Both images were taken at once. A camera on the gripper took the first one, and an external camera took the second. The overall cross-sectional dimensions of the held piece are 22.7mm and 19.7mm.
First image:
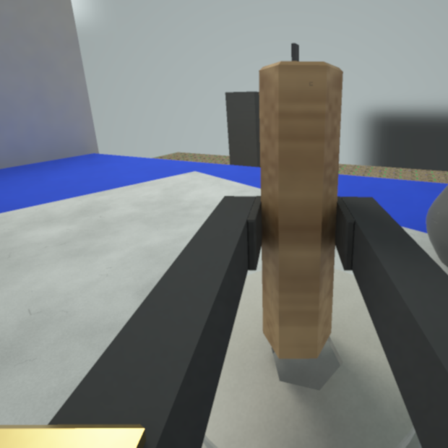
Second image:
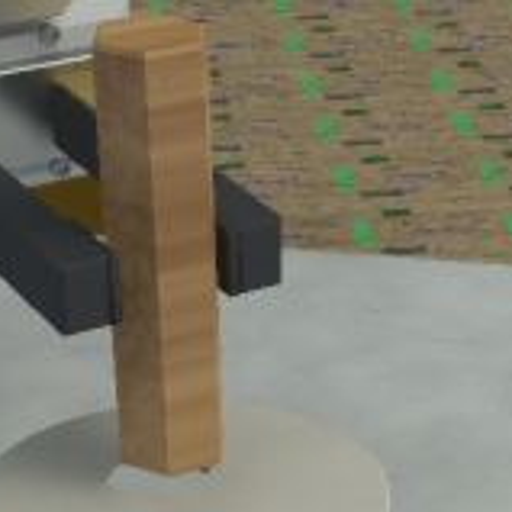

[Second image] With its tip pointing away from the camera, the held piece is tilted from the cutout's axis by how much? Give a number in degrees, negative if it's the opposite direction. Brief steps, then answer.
If it were straight, the held piece would be seen about 63° from end-on
It's seen about 61° from end-on
Its tail end leans 63 - 61 = 2° closer to the camera, so its tip points farther from the camera
So: 2
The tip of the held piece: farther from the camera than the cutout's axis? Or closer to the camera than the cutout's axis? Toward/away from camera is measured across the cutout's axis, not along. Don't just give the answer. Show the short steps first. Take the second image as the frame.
The second image: tip at [173, 452], cutout at [155, 471]
The first image: tip at [297, 335], cutout at [306, 354]
Let g be the gap along the axis, d the offset away from the second image's camera, and s the offset to the right in the second image
s ≈ 3.8 mm
In the second image it looks 3.7 mm out along the axis: 0.89 g + 0.46 d = 3.7
In the first image it looks 5.4 mm out along the axis: 0.67 g - 0.69 d + 0.27 s = 5.4
Solving: g = 4.9 mm, d = -1.5 mm
So: Closer
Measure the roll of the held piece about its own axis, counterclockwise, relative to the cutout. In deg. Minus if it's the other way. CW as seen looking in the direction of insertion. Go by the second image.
14
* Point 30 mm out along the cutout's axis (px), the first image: [306, 274]
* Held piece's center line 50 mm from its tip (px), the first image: [299, 190]
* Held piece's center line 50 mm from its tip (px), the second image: [159, 215]
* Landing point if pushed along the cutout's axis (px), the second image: [174, 474]
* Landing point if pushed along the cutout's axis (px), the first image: [297, 347]
